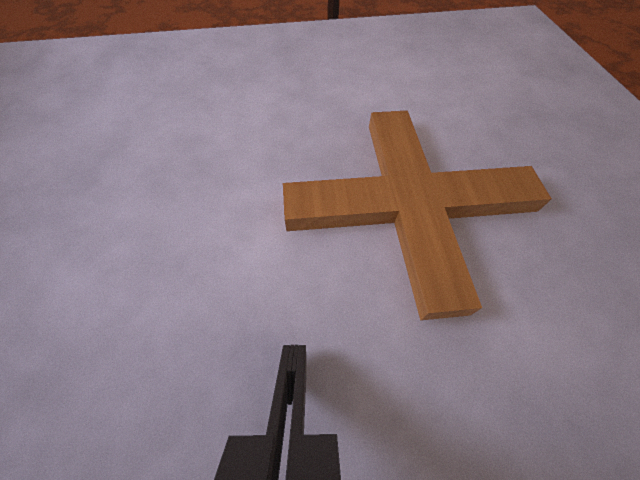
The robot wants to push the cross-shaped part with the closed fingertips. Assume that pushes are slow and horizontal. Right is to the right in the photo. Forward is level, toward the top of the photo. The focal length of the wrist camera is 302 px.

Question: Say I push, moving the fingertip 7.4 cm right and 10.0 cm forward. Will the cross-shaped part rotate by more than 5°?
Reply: No.

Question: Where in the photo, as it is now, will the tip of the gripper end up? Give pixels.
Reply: [414, 197]

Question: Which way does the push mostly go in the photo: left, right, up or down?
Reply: up

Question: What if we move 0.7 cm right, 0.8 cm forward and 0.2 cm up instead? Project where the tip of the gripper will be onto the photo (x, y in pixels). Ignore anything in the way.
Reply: [310, 341]

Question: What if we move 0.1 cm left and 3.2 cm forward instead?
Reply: [296, 296]
